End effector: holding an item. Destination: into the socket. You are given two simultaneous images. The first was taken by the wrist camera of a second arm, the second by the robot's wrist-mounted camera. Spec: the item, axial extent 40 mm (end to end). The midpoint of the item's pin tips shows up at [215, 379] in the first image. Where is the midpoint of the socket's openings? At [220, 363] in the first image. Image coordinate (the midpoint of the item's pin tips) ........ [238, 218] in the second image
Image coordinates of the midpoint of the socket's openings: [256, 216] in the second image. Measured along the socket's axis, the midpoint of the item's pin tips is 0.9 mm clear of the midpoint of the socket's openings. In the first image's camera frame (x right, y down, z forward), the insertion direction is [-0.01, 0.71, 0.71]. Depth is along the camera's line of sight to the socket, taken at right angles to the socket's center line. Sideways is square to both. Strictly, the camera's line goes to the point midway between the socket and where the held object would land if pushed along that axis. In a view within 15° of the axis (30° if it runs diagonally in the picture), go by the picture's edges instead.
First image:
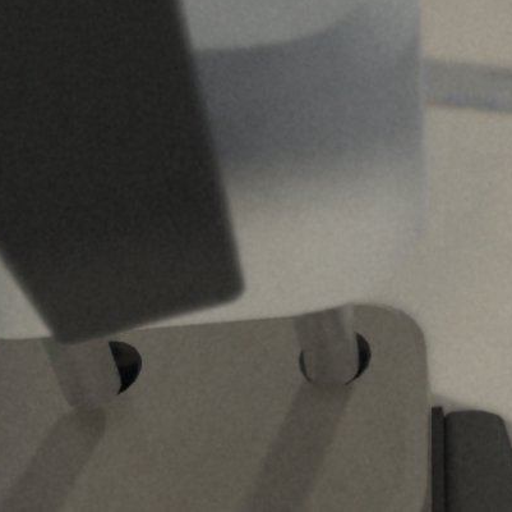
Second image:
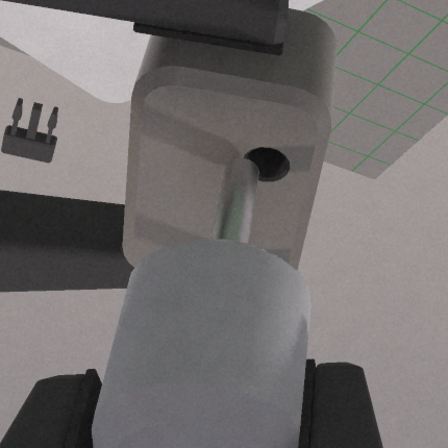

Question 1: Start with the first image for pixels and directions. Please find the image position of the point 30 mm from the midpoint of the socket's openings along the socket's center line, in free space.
[133, 91]
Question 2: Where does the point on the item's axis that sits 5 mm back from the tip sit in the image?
[205, 342]
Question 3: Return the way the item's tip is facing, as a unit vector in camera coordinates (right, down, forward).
[-0.05, 0.71, 0.70]
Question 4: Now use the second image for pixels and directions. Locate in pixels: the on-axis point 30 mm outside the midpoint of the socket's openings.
[228, 407]
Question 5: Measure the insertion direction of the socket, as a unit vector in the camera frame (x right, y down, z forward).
[-0.06, -0.67, 0.74]
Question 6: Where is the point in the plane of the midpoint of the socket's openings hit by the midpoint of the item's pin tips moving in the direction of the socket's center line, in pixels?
[239, 213]
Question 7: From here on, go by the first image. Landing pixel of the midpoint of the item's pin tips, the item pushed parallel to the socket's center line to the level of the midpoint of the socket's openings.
[217, 385]
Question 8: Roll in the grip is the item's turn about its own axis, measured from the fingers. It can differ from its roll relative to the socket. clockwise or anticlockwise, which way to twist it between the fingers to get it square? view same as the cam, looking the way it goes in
anticlockwise
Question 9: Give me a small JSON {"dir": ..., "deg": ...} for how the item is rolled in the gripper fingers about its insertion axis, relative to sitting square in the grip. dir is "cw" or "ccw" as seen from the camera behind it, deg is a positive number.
{"dir": "cw", "deg": 12}
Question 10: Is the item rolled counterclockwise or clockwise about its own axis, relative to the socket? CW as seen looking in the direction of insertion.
counterclockwise
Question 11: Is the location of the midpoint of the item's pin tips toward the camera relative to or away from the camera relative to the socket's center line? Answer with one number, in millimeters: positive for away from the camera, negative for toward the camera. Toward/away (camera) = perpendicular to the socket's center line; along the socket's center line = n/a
-2
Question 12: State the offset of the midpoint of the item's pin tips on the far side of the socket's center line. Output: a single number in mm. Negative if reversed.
-2
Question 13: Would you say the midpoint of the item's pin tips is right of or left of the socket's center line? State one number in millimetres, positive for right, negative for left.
-1
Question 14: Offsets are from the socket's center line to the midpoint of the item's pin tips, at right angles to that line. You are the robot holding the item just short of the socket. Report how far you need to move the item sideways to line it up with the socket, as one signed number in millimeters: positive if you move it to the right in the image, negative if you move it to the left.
+1 mm
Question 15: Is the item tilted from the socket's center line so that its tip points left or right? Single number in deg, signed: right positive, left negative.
-2
